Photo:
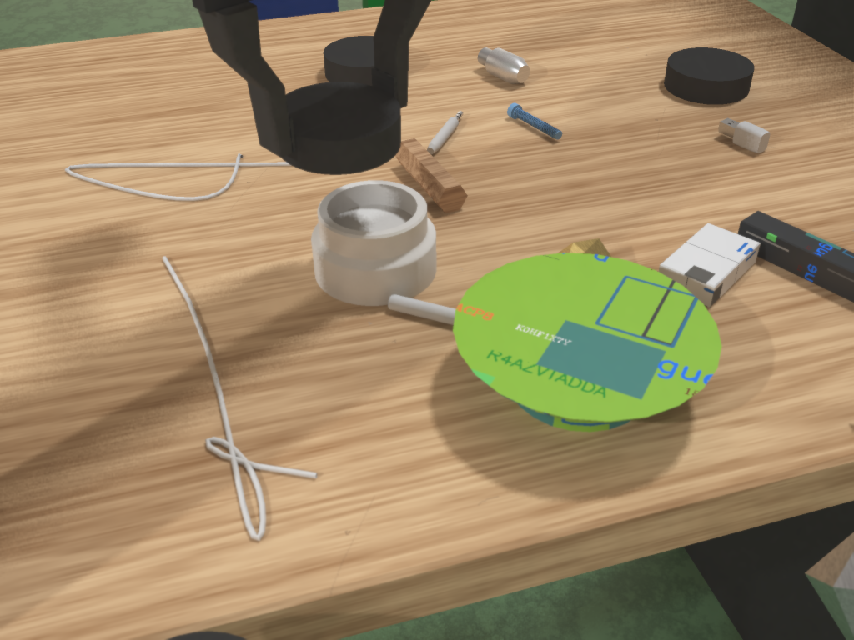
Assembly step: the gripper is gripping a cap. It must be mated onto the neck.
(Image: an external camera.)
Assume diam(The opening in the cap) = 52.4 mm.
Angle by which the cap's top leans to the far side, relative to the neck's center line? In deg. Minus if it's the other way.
-1.4
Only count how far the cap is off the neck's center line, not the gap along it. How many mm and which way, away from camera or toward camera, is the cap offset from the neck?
3.5 mm away from the camera.
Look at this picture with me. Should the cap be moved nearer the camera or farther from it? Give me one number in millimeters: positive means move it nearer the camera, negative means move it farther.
+3.5 mm
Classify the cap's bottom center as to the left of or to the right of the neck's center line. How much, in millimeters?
13.3 mm left
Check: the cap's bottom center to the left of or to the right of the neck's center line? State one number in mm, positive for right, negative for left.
-13.3
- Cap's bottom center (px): (338, 143)
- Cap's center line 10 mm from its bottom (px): (337, 123)
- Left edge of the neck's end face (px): (319, 209)
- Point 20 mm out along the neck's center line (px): (370, 169)
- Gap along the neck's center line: 32.1 mm
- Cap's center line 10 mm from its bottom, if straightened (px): (337, 122)
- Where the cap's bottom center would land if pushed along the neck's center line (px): (343, 204)
